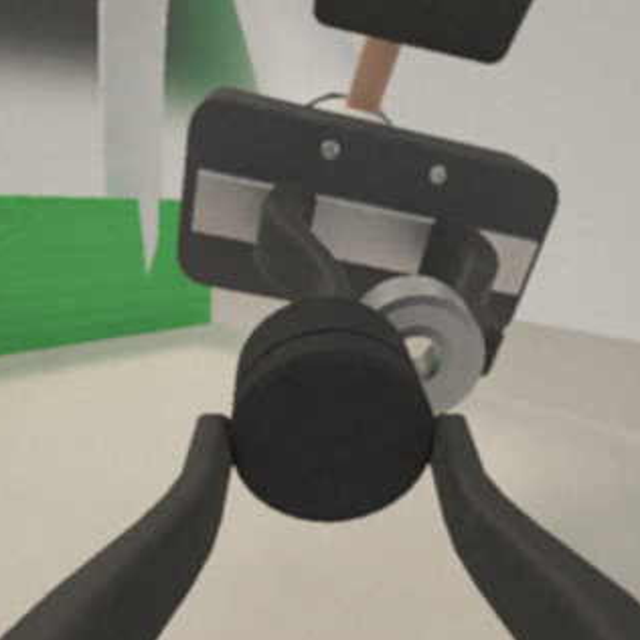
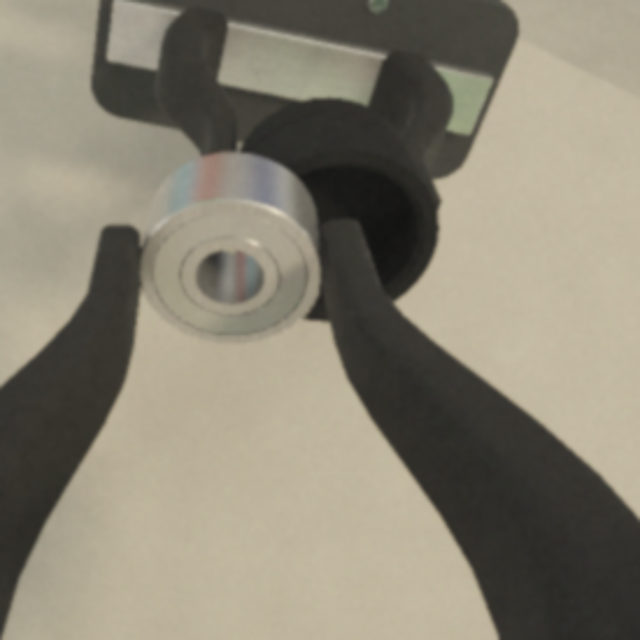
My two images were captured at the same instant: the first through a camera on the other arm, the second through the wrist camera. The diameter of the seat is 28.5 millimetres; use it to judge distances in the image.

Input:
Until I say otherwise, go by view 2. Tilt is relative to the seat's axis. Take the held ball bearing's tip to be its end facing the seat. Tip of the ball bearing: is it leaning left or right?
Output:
Right.
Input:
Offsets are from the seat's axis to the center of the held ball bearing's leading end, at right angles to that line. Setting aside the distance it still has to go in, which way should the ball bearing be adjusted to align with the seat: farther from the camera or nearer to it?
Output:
Farther
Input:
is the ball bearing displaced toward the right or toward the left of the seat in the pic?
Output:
toward the left
